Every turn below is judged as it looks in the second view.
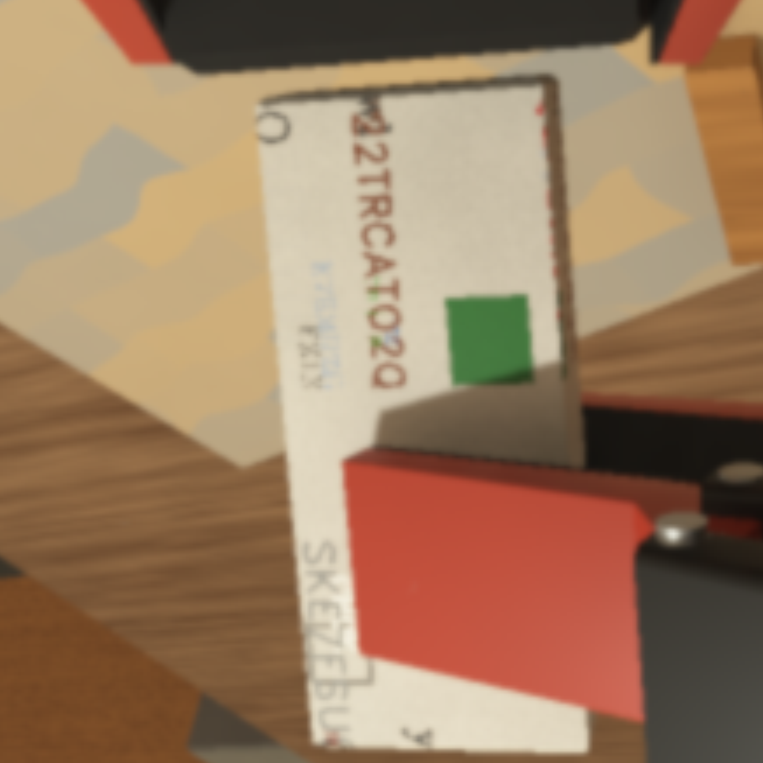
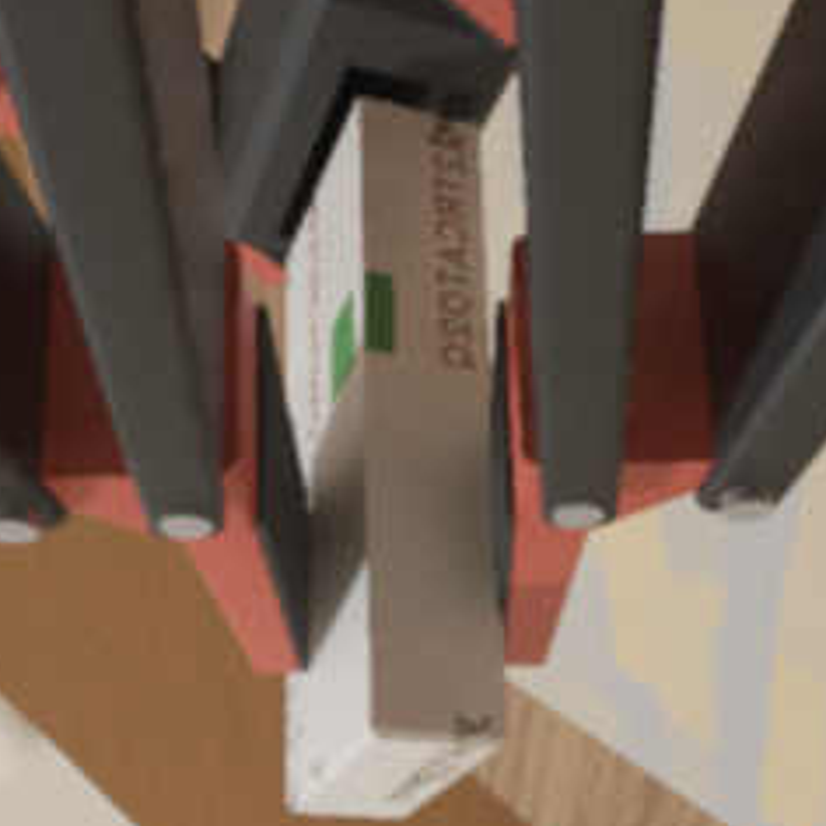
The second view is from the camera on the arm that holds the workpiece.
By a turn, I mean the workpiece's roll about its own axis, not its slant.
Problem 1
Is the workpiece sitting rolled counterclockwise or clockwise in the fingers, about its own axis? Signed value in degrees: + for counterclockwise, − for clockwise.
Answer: -20.8
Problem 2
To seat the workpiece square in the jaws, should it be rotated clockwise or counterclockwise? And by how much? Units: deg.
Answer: counterclockwise, 20.8°
